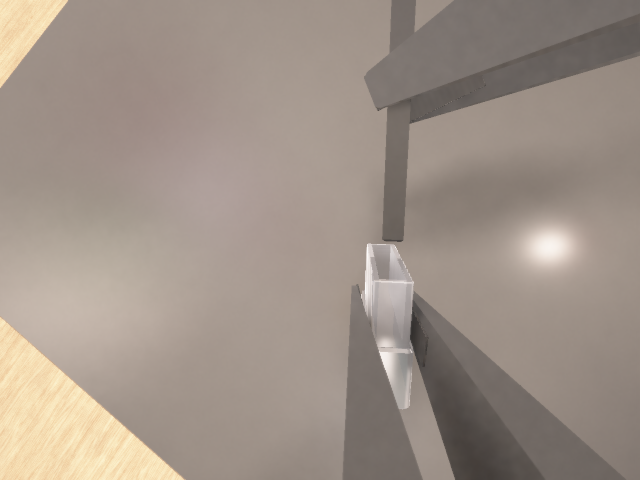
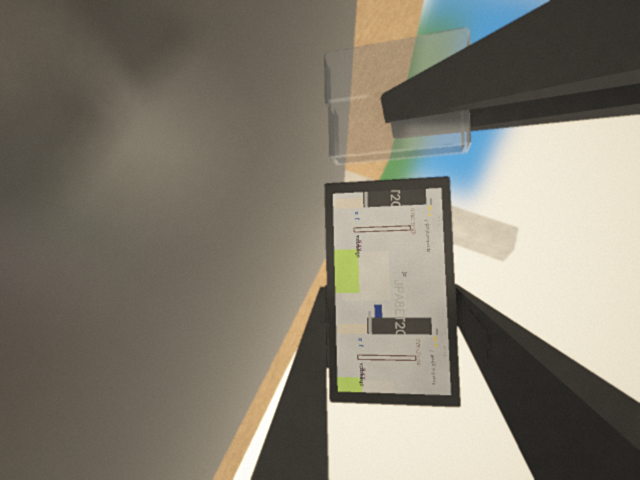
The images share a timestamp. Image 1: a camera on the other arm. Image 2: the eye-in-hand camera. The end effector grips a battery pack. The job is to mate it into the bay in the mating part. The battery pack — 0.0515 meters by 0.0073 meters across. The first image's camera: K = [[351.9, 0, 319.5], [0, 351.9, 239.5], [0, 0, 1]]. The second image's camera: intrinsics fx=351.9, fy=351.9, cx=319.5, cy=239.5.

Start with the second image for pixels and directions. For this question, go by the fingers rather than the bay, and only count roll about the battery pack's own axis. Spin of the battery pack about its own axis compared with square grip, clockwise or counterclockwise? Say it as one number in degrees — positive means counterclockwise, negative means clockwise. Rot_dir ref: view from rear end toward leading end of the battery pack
8

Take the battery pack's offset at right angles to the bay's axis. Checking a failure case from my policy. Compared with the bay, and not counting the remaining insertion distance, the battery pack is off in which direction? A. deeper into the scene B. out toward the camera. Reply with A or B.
B

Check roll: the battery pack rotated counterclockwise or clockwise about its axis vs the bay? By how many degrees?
clockwise, 7°

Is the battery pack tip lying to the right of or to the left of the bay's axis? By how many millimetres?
left, 5.4 mm

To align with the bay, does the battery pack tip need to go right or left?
right

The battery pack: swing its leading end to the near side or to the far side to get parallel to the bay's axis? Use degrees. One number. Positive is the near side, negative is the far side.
-1

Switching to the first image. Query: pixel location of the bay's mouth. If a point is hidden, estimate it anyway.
[385, 259]

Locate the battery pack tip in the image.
[393, 228]

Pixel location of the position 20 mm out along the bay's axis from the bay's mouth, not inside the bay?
[388, 210]

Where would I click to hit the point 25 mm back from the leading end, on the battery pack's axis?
[396, 168]

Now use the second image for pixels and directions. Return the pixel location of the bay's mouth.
[397, 155]

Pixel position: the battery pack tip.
[385, 181]

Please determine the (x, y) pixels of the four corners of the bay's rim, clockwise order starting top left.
[334, 157], [464, 144], [462, 152], [339, 163]

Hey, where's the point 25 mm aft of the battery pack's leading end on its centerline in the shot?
[387, 239]

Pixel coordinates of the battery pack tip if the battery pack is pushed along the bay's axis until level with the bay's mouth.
[384, 154]

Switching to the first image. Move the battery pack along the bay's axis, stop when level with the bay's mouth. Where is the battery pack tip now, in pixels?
[391, 256]
